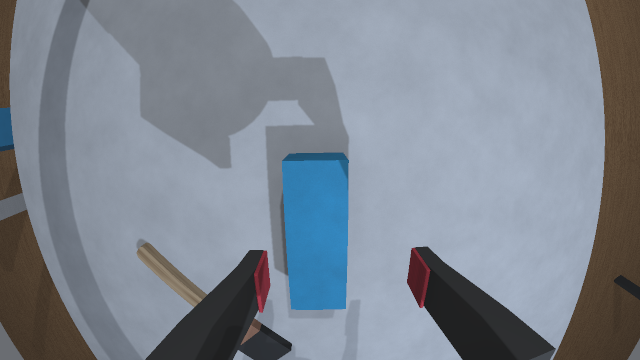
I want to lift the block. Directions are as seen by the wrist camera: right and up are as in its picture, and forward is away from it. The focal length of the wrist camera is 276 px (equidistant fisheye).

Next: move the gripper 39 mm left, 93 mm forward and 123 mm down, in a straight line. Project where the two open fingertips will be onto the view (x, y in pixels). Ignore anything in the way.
(253, 350) and (329, 352)

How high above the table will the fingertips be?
42 mm

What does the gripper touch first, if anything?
Nothing

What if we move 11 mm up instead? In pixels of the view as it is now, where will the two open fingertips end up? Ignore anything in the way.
(268, 248) and (410, 245)

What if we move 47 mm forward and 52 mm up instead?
(280, 173) and (389, 172)

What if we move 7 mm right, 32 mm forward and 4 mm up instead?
(288, 247) and (404, 245)

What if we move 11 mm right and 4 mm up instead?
(288, 261) and (427, 257)

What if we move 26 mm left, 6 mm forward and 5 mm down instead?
(227, 271) and (360, 273)

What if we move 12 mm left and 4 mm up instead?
(246, 260) and (388, 259)

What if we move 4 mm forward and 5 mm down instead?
(270, 275) and (406, 272)

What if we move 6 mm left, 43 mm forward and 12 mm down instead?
(272, 265) and (380, 264)
